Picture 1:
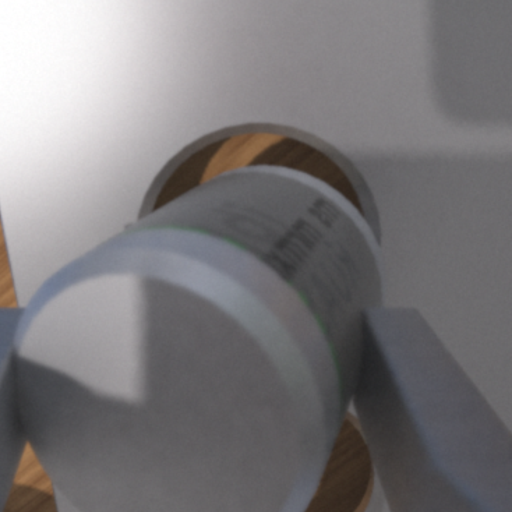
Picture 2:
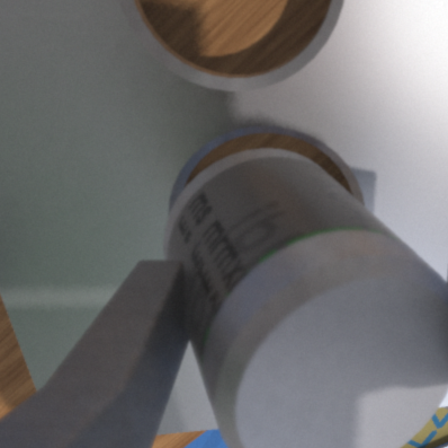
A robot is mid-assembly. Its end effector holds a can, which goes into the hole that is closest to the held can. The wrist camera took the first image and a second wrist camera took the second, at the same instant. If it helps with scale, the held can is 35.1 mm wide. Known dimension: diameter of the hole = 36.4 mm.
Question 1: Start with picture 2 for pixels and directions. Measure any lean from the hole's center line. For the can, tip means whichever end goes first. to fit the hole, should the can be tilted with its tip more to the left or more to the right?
right
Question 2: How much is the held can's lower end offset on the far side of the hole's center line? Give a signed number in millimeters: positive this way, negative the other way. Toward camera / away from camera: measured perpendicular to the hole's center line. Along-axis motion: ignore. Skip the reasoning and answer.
-2
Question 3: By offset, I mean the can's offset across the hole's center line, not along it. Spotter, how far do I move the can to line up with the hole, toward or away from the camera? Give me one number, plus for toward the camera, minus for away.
-2 mm
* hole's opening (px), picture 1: (257, 245)
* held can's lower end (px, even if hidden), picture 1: (271, 275)
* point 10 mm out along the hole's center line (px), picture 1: (260, 266)
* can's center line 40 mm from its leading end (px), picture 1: (166, 399)
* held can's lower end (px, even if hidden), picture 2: (255, 233)
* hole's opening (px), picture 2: (267, 221)
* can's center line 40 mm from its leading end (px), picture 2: (340, 362)
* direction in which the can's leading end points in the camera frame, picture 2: [-0.37, -0.39, 0.84]
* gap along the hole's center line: 9 mm
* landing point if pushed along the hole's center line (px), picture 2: (258, 213)
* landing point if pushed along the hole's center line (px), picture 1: (267, 255)
